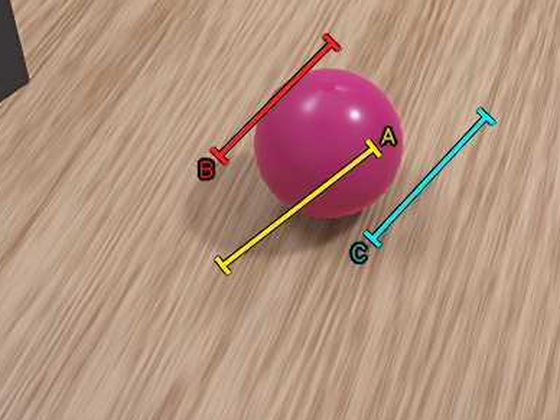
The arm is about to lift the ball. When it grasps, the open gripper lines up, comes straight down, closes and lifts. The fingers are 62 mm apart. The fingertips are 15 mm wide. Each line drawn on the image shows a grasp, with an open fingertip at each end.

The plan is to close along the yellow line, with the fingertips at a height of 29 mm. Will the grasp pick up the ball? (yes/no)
no
